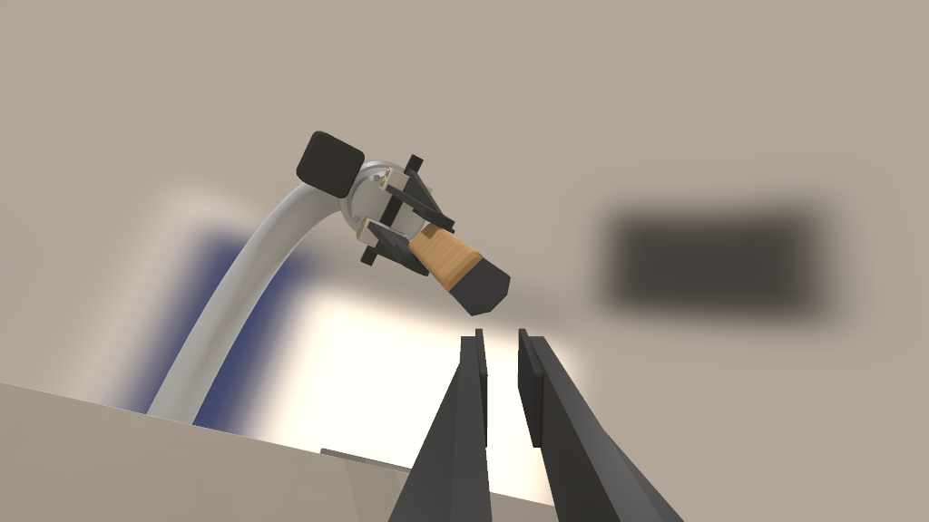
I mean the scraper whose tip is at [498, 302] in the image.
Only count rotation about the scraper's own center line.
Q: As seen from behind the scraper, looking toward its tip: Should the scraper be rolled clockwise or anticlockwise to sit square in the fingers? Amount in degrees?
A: 20° clockwise
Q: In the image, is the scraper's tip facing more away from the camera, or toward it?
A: toward
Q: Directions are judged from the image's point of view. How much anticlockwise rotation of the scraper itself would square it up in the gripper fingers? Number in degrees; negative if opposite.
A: 20
